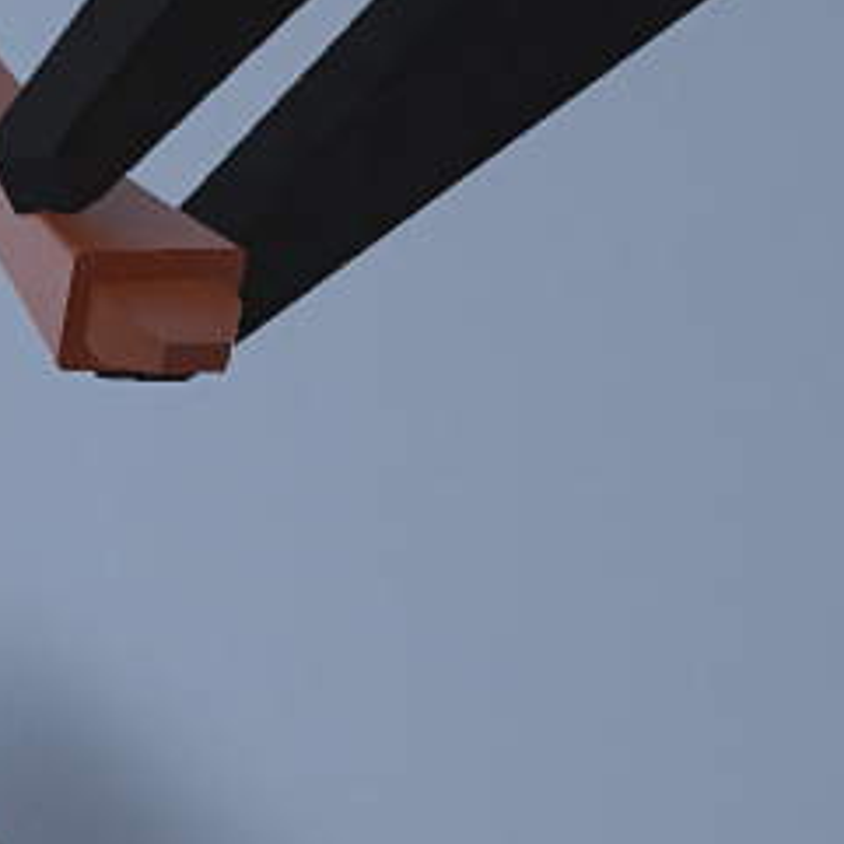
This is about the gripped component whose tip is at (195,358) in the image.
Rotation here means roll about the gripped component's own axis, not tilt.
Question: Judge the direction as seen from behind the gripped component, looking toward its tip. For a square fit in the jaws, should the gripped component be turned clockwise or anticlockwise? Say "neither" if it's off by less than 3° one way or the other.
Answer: Clockwise
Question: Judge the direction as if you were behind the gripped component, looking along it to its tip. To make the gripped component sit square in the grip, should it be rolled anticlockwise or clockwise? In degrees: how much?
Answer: 31° clockwise
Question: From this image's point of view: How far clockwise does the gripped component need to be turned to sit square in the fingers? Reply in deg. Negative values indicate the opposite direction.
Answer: -31
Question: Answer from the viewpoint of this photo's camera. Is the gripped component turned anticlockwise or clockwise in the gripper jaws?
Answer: Clockwise
